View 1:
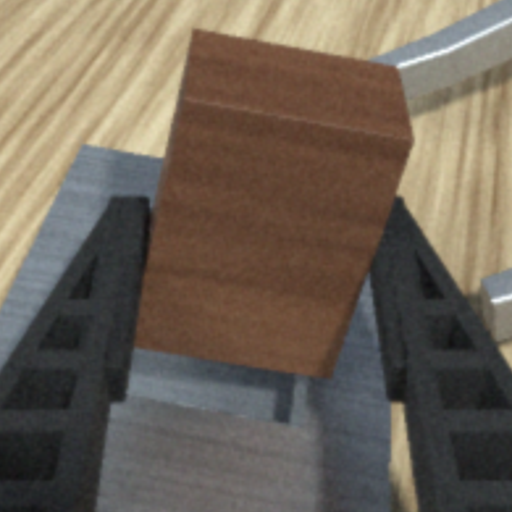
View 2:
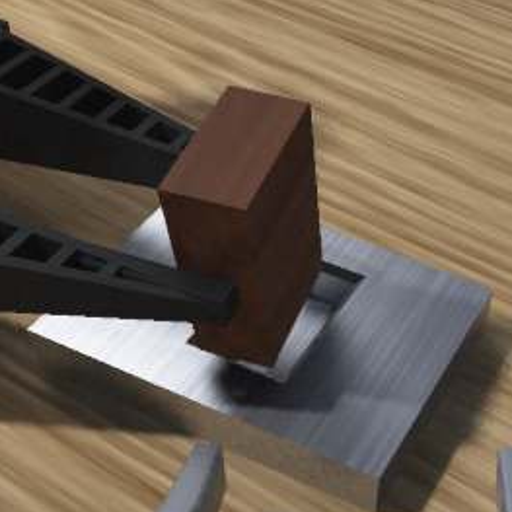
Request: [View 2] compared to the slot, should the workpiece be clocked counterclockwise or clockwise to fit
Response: clockwise

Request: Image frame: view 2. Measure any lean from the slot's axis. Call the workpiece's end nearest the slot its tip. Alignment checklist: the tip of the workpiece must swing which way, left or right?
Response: left

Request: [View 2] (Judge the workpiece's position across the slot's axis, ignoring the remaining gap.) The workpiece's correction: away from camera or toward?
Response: Away from the camera.

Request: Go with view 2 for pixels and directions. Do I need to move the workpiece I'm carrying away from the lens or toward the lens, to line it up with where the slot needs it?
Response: I need to move it away from the lens.

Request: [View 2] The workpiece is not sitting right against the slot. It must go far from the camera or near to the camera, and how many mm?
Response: Far from the camera, by 5.4 mm.

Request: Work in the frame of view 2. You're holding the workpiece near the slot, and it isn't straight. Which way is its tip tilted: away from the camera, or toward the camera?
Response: away

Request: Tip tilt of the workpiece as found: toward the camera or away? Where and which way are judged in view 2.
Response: As found, the tip is tilted 5.2° away from the camera.

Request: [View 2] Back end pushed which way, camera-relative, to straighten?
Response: Away from the camera.

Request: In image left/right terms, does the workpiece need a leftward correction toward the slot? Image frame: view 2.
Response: No

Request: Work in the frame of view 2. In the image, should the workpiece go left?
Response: No

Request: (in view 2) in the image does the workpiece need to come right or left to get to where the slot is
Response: right
